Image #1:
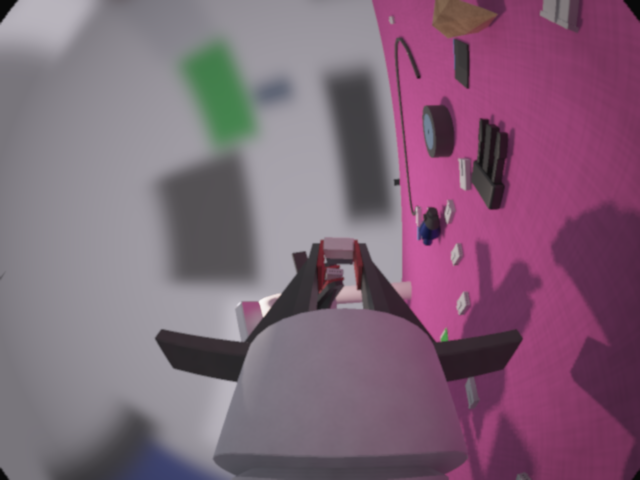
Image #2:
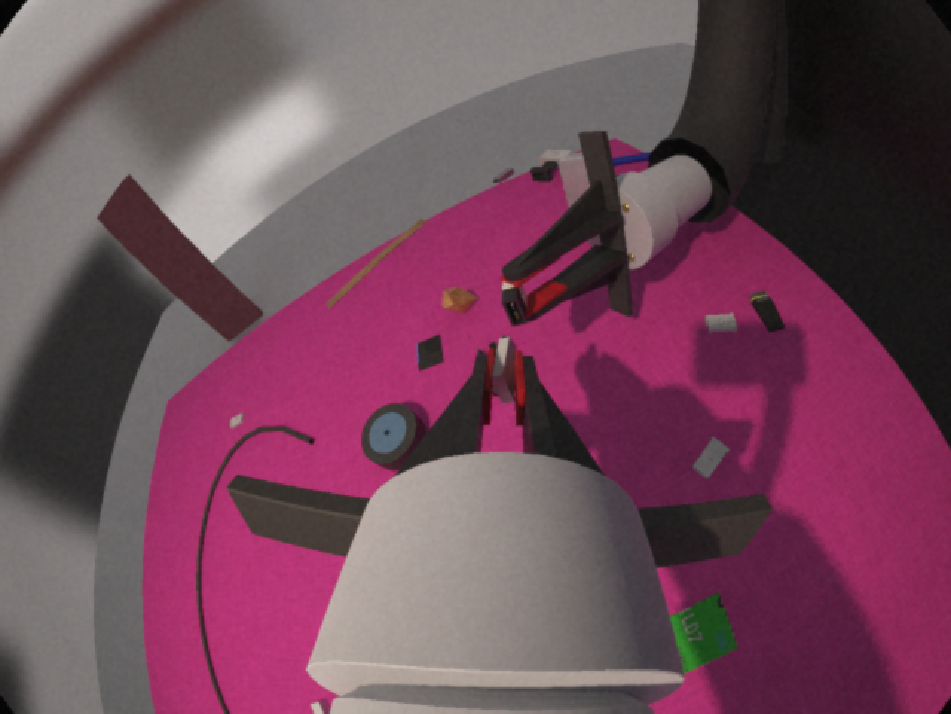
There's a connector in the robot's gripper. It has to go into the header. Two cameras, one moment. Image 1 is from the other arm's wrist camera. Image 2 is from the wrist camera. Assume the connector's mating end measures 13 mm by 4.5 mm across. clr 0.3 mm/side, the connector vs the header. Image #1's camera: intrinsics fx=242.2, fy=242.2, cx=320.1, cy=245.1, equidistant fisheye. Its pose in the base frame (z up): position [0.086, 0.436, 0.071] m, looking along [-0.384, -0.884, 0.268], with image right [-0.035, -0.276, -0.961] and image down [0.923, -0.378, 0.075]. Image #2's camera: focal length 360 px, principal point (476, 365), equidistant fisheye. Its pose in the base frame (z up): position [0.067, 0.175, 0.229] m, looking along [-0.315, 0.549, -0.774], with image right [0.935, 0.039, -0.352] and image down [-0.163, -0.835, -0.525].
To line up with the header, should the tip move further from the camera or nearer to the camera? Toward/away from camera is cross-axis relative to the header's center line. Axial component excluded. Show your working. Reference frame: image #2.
Image #2: tip at (509, 349), header at (514, 313)
Image #1: tip at (334, 271), header at (340, 258)
Let g be the gap along the axis, d the offset away from image #2's camera, and s the offset to the right in image #2
s ≈ -1.6 mm
In image #2 it looks 15.2 mm out along the axis: 0.63 g + 0.78 d + 0.01 s = 15.2
In image #1 it looks -4.8 mm across the axis (right is positive): 0.98 d + 0.21 s = -4.8
Solving: g = 29.8 mm, d = -4.6 mm
=> Further

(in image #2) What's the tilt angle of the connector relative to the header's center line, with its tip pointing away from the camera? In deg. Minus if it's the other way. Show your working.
If it were straight, the connector would be seen about 45° from end-on
It's seen about 41° from end-on
Its tail end leans 45 - 41 = 4° nearer to the camera, so its tip points further from the camera
=> 4

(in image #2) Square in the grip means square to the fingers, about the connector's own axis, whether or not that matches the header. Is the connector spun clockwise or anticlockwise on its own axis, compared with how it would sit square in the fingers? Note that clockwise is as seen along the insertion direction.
Anticlockwise

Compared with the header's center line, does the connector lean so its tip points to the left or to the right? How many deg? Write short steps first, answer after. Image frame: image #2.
Tip at (509, 349)
20 mm back along its center line: (503, 383)
If it were straight, that would be at (507, 386)
The difference has a component of 4.2 px to the left
At about 2.62 px/mm, that's 4.2 / 2.62 = 1.6 mm
Its tail end leans asin(1.6 / 20) = 5° that way, so its tip points to the right
=> Right, 5 degrees
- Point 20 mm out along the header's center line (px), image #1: (341, 267)
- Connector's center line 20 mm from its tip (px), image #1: (334, 276)
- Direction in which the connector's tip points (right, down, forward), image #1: [-0.02, -0.33, -0.94]
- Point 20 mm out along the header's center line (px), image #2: (513, 341)
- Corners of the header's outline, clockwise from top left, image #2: (505, 303), (514, 301), (523, 322), (513, 324)
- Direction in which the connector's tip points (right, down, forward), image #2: [0.18, -0.68, 0.71]
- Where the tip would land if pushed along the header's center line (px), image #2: (511, 305)
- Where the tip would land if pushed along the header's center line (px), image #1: (332, 258)

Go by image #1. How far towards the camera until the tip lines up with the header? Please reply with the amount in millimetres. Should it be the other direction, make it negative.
0.9

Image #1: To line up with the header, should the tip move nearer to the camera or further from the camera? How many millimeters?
Nearer, 0.9 mm

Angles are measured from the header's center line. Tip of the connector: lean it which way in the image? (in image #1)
Left

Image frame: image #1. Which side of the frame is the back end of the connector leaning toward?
Left
